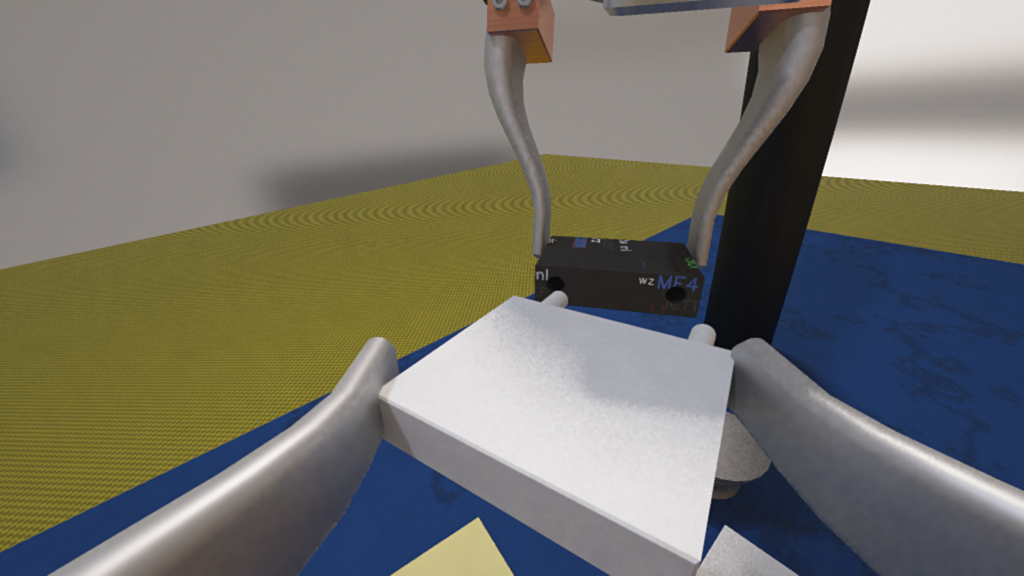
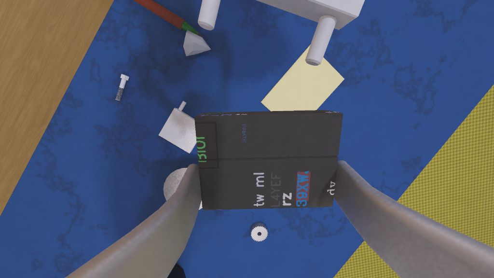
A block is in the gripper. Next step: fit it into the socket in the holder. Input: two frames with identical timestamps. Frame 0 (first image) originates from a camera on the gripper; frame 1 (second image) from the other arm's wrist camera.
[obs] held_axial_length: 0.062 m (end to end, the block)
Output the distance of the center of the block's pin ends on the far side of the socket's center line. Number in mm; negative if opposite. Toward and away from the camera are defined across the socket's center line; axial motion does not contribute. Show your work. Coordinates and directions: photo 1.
Photo 1: leading end at [625, 314], socket at [613, 290]
Photo 2: leading end at [260, 45], socket at [266, 112]
Let g be the gap along the axis, d the offset away from photo 1's camera, and s the offset to the right in photo 1
s ≈ 3.1 mm
In photo 1 it looks 6.5 mm out along the axis: 0.39 g + 0.92 d - 0.03 s = 6.5
In photo 2 it looks 22.6 mm out along the axis: 1.0 g + 0.09 d - 0.02 s = 22.6
Solving: g = 22.9 mm, d = -2.5 mm
Answer: -2.5
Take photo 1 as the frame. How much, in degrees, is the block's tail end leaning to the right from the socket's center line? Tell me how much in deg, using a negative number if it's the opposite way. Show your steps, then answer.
Leading end at [625, 314]
50 mm back along its center line: [536, 432]
If it were straight, that would be at [634, 457]
The difference has a component of 98.3 px to the left
At about 6.3 px/mm, that's 98.3 / 6.3 = 15.6 mm
Its tail end leans asin(15.6 / 50) = 18° that way, so its leading end points to the right
Answer: -18
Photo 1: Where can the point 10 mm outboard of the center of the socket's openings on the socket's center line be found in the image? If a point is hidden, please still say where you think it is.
[613, 302]
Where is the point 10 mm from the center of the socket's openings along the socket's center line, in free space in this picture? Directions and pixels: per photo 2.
[266, 85]
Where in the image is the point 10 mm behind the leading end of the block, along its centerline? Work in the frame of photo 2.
[269, 14]
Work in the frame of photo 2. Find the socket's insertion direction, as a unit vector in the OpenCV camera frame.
[0.02, 0.97, 0.25]
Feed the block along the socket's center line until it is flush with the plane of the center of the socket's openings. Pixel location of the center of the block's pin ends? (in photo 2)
[259, 113]
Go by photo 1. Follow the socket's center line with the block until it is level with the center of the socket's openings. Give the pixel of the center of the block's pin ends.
[623, 282]
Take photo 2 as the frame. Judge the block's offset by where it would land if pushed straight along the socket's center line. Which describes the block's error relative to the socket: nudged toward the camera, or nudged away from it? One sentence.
It's nudged toward the camera.
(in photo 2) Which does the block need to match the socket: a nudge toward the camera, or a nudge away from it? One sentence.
It needs a nudge away from the camera.
